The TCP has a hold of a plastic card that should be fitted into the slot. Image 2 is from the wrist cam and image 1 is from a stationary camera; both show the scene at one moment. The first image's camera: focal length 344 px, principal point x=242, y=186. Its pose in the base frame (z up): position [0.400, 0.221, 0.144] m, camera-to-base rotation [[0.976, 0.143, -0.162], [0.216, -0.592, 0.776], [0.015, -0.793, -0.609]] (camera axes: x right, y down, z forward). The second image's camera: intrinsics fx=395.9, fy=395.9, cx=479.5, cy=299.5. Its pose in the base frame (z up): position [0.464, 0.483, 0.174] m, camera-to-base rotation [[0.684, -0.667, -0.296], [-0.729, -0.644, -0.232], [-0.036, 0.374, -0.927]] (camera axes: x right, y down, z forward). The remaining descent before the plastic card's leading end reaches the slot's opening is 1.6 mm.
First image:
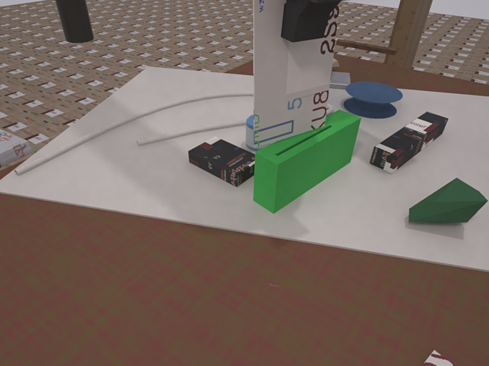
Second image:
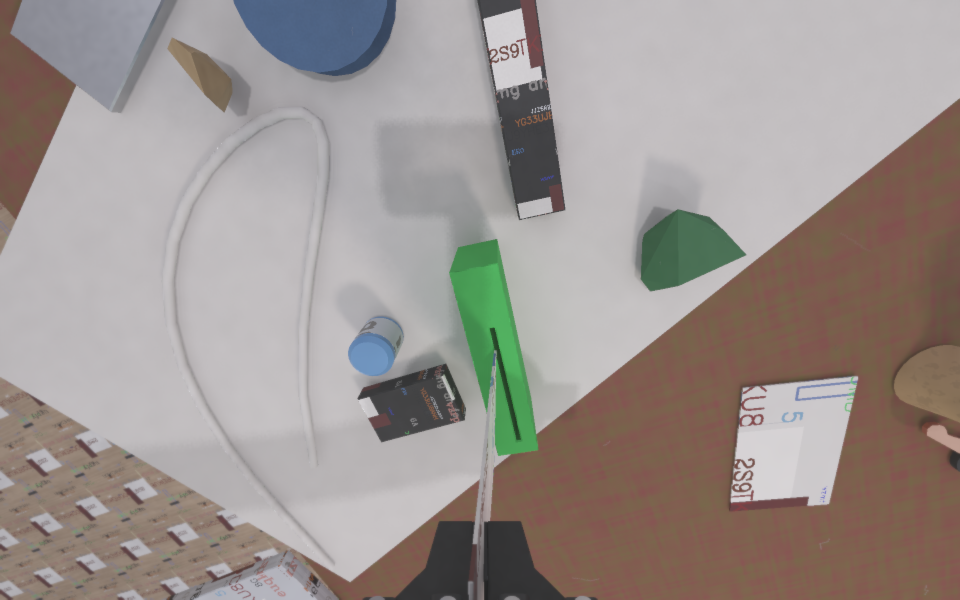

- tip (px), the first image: x=290, y=136
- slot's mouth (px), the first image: x=306, y=138
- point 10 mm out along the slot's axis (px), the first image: x=308, y=124
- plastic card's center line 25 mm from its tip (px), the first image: x=293, y=97
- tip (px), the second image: x=494, y=407
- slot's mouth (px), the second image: x=506, y=388
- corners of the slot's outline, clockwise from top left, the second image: x=489, y=329, x=494, y=328, x=521, y=440, x=516, y=440
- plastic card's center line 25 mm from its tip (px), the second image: x=490, y=452
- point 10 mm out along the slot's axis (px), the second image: x=506, y=403
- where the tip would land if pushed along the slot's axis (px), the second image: x=494, y=405
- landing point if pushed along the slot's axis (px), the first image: x=290, y=138
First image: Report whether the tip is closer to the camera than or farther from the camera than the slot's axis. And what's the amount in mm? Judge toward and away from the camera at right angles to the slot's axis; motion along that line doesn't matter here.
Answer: 2.1 mm closer
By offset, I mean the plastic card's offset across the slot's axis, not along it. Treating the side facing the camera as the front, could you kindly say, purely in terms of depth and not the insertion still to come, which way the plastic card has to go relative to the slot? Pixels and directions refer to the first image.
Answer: Toward the back
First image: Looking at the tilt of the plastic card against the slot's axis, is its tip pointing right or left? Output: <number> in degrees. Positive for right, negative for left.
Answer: 2.5
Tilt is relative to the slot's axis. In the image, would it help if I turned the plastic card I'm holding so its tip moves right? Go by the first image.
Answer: No
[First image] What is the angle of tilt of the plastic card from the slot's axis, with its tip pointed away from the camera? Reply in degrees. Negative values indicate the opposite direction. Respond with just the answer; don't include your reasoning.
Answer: -1.7
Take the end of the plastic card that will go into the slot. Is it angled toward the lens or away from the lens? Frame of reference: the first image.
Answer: Toward the lens
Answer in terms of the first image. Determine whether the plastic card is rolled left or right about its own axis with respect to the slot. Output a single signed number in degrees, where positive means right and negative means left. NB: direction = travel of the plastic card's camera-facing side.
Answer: -12.8
